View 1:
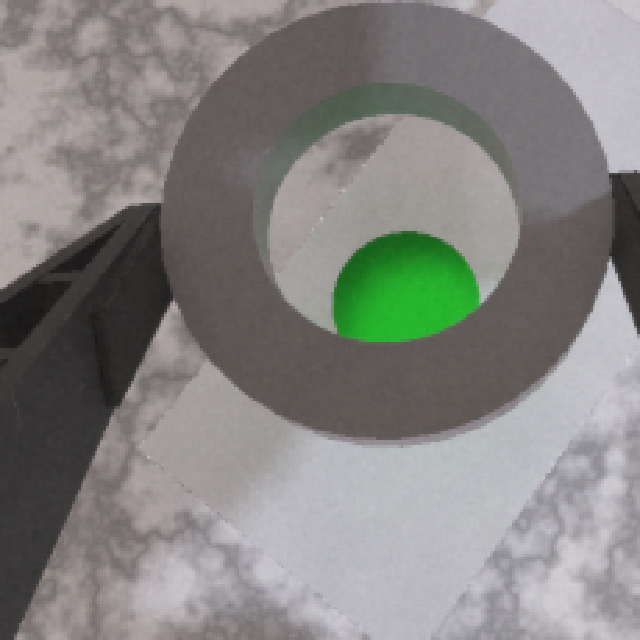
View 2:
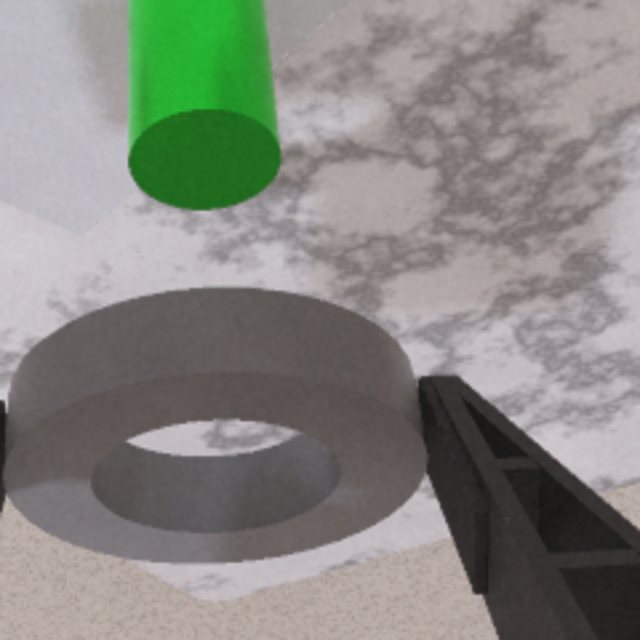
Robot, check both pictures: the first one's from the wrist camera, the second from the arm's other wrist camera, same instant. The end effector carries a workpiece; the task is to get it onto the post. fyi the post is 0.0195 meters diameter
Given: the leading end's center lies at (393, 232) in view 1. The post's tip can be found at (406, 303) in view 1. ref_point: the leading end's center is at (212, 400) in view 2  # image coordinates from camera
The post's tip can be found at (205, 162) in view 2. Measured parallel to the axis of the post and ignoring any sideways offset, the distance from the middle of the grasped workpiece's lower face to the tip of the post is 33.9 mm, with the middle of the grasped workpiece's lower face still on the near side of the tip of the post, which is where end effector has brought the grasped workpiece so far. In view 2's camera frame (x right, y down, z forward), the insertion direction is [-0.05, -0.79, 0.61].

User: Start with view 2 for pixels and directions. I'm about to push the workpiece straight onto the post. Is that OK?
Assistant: Yes. It's lined up and straight, so push it straight on.
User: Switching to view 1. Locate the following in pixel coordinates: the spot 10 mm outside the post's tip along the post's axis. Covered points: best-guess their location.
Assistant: (401, 288)
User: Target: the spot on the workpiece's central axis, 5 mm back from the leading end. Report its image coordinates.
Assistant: (390, 220)
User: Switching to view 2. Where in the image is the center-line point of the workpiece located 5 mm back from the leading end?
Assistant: (214, 441)
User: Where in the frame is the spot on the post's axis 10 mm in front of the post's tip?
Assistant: (208, 223)
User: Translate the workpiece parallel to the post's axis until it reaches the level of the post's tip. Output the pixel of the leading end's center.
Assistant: (200, 169)
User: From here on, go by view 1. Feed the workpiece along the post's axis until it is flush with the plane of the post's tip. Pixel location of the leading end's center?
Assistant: (410, 293)
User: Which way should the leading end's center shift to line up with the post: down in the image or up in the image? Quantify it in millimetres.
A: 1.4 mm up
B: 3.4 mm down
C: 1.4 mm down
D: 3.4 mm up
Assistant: C
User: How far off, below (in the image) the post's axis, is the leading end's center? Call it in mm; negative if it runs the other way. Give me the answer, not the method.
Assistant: -1.4
